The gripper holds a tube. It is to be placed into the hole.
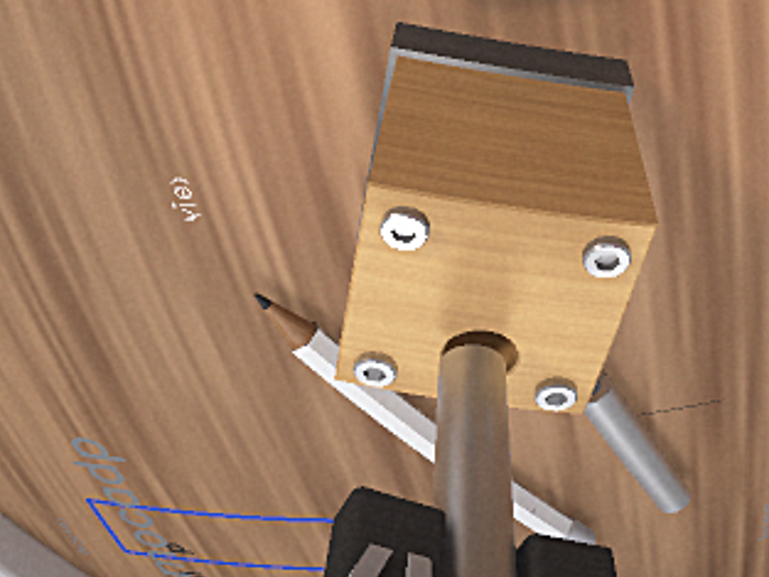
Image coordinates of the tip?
(472, 367)
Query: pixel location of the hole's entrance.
(480, 357)
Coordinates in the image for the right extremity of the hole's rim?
(518, 357)
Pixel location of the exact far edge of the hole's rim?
(479, 380)
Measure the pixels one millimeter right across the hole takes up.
7.3
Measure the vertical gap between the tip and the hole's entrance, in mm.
5 mm
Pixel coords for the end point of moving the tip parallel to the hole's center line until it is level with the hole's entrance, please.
(473, 341)
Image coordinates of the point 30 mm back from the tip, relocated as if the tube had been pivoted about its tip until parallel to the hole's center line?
(464, 548)
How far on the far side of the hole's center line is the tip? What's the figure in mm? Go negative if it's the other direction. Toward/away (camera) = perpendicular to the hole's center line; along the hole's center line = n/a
-3
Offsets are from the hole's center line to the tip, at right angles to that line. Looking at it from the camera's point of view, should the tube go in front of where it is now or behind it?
behind
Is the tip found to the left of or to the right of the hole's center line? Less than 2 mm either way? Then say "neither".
neither
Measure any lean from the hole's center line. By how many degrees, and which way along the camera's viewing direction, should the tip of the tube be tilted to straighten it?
2° toward the camera
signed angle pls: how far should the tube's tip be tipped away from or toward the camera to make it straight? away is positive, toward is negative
-2°
